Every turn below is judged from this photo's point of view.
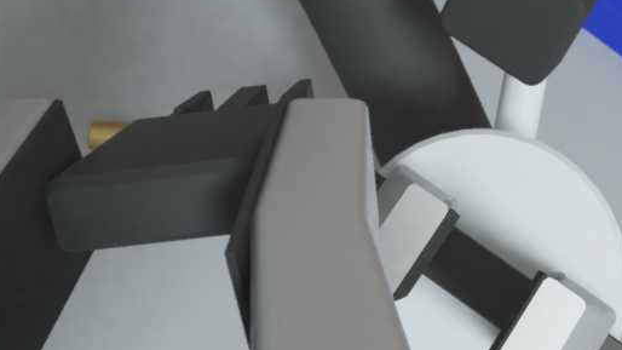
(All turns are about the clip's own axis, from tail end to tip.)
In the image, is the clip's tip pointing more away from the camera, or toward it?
away
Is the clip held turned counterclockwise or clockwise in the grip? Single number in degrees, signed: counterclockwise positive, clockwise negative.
7.0
